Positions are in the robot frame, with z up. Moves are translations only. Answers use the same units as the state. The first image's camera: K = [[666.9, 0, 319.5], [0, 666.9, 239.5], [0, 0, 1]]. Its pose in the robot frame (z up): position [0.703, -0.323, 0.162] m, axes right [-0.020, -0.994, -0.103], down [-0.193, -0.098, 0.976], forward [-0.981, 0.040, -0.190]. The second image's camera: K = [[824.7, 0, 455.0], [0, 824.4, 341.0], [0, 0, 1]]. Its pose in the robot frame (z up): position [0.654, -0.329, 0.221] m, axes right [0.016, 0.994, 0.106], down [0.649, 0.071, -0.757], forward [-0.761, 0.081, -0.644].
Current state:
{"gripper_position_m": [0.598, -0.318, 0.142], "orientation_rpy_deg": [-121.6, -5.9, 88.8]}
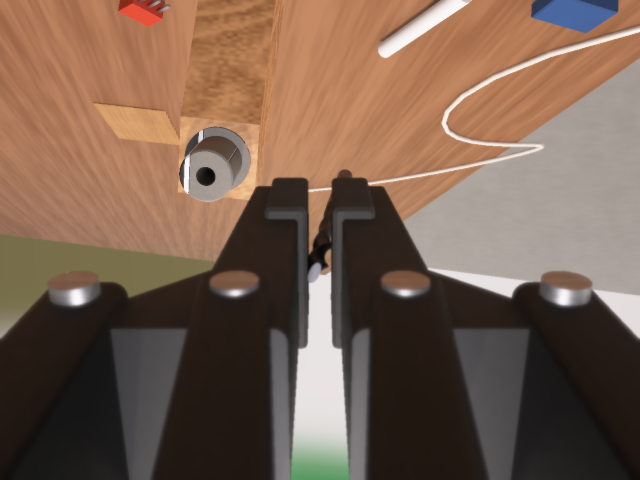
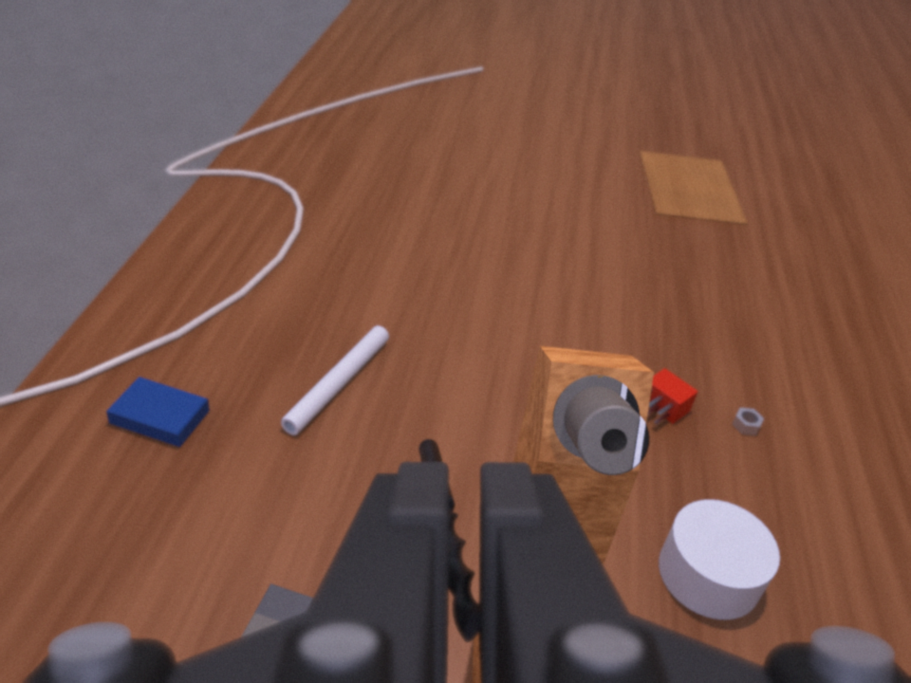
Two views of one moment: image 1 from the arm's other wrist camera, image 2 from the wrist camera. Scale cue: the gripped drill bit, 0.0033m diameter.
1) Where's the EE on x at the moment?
0.598
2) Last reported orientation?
[-121.6, -5.9, 88.8]
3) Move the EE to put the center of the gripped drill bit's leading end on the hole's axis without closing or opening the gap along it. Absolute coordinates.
[0.598, -0.287, 0.145]
